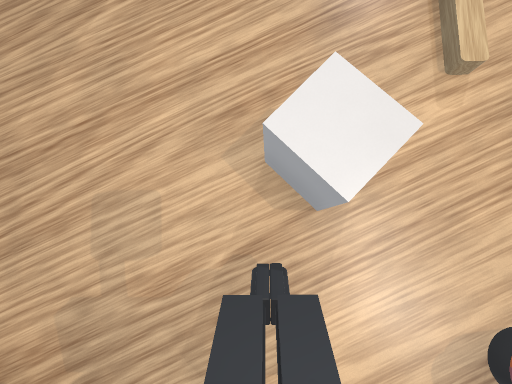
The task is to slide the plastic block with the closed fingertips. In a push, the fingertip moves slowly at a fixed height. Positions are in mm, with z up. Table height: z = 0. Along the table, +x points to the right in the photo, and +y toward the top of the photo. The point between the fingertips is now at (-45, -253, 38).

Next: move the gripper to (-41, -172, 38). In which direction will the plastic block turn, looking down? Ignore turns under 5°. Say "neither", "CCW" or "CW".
CW

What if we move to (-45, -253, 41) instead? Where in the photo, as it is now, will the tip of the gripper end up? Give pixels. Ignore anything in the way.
(269, 275)

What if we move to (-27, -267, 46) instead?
(304, 305)
